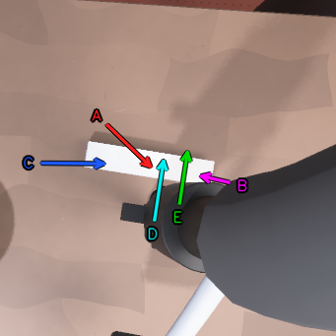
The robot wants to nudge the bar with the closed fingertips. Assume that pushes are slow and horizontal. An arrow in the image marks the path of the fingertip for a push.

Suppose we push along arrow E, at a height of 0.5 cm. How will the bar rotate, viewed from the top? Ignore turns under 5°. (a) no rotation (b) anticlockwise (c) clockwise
b
